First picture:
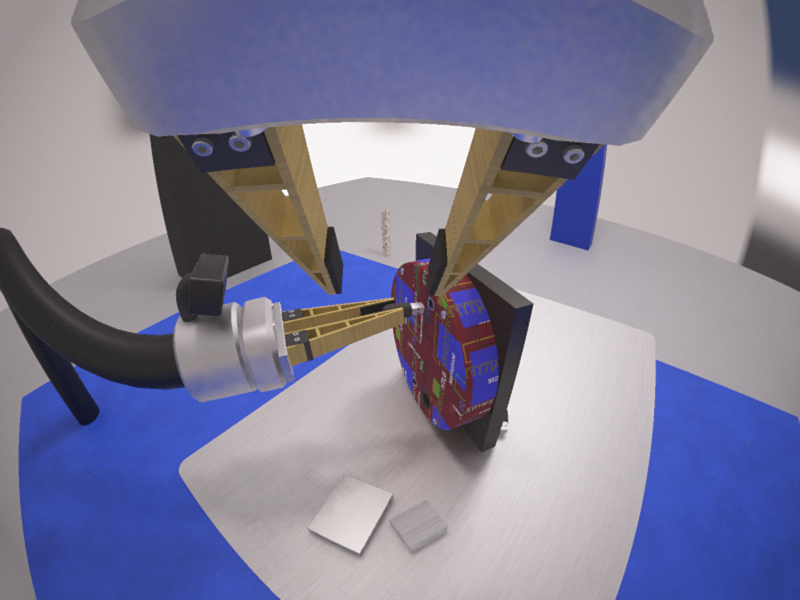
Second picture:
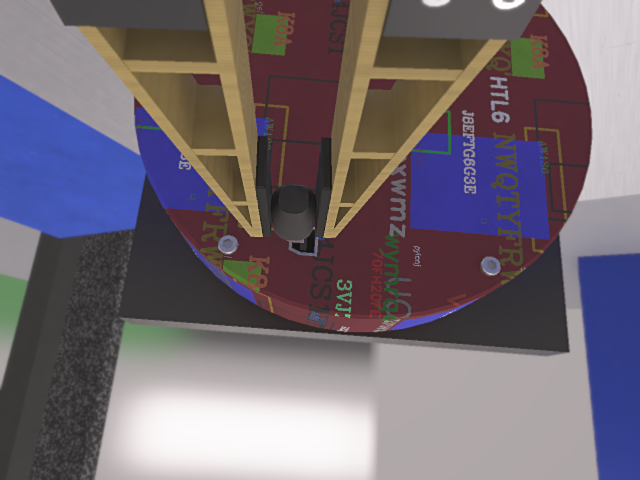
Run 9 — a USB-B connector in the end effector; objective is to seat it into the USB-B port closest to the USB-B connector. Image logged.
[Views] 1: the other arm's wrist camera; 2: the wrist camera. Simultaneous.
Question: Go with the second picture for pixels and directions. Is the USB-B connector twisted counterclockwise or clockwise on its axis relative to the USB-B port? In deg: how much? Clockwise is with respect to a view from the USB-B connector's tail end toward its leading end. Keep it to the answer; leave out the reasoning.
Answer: 1° counterclockwise

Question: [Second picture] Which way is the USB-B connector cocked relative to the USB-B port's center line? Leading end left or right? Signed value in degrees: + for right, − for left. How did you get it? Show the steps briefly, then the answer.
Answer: Leading end at [293, 230]
30 mm back along its center line: [293, 205]
If it were straight, that would be at [293, 192]
The difference has a component of 0.6 px right
At about 3.79 px/mm, that's 0.6 / 3.79 = 0.2 mm
Its tail end leans asin(0.2 / 30) = 0° that way
Answer: 0

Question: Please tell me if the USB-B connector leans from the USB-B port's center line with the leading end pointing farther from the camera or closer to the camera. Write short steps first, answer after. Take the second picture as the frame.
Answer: Leading end at [293, 230]
30 mm back along its center line: [293, 205]
If it were straight, that would be at [293, 192]
The difference has a component of 12.0 px closer to the camera
At about 3.5 px/mm, that's 12.0 / 3.5 = 3.4 mm
Its tail end leans asin(3.4 / 30) = 7° that way, so its leading end points farther from the camera
Answer: farther
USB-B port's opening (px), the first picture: [431, 304]
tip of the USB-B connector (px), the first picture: [422, 308]
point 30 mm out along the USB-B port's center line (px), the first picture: [399, 311]
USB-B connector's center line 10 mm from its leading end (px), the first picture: [411, 309]
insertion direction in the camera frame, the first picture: [0.93, -0.19, 0.31]
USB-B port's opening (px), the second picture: [303, 240]
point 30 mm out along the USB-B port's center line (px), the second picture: [306, 207]
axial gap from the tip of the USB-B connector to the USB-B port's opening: 10.1 mm
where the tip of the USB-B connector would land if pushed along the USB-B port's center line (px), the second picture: [293, 239]
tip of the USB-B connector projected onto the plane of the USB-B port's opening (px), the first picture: [432, 305]

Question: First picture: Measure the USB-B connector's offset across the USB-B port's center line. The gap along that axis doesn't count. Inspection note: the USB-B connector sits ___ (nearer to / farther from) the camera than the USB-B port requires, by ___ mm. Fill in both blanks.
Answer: Nearer to, 3.0 mm

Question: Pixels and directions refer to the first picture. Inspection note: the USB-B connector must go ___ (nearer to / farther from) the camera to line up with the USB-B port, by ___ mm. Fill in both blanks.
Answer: Farther from, 3.0 mm

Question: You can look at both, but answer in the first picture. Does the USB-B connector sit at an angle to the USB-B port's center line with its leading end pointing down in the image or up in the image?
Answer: down
